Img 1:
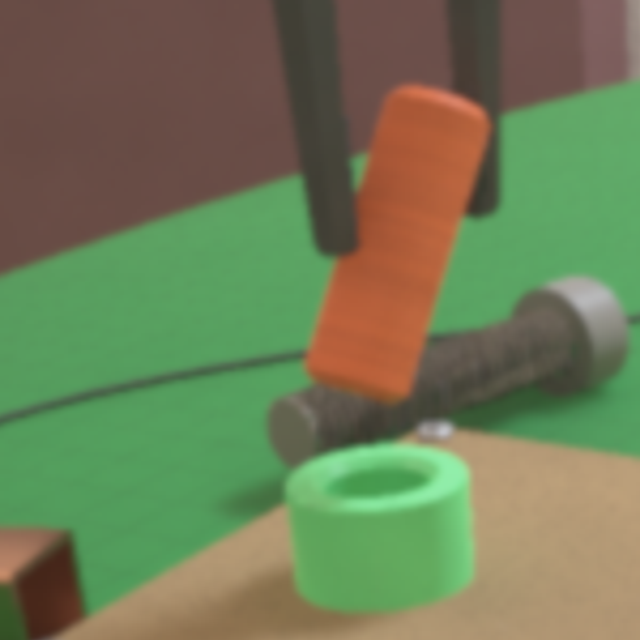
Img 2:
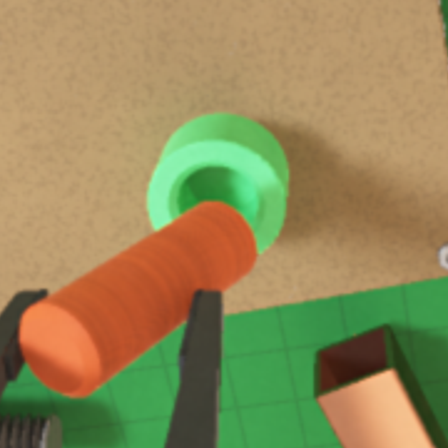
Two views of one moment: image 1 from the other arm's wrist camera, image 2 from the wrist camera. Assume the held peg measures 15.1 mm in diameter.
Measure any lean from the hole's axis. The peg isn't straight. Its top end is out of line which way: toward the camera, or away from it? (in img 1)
away

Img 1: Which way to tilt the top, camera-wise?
Toward the camera.

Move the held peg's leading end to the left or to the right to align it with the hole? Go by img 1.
Right

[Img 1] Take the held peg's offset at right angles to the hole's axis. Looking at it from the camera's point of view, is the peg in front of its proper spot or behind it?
front

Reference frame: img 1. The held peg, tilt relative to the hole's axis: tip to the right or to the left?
Left
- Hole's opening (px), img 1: (376, 475)
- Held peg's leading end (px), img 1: (352, 392)
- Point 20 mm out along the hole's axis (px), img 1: (364, 344)
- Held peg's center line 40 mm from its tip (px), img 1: (433, 126)
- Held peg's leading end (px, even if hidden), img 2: (226, 237)
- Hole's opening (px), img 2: (216, 205)
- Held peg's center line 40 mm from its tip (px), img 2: (70, 343)
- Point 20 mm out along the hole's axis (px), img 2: (204, 254)
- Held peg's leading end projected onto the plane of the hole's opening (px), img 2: (232, 205)
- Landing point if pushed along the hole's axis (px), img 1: (360, 482)

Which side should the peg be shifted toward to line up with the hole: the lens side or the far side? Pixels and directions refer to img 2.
the far side

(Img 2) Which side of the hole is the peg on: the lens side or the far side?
the lens side
